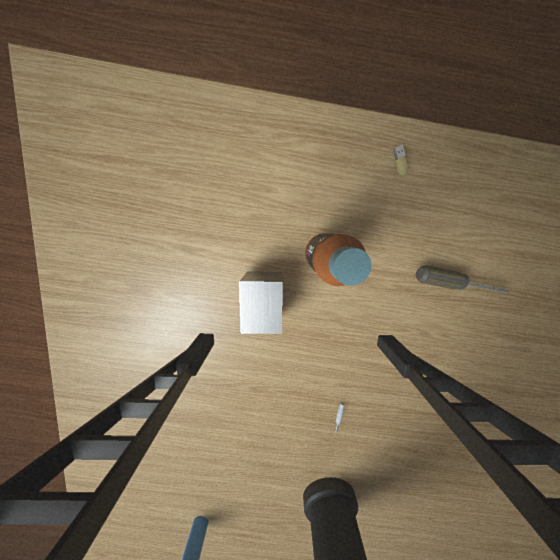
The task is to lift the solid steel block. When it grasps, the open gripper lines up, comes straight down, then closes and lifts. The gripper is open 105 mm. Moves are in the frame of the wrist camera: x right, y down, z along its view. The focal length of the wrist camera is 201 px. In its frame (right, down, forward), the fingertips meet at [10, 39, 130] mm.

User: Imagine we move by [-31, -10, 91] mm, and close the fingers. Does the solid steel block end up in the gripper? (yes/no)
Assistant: yes

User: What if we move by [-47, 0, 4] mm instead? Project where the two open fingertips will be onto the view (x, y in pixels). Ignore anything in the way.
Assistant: [146, 337] and [304, 338]
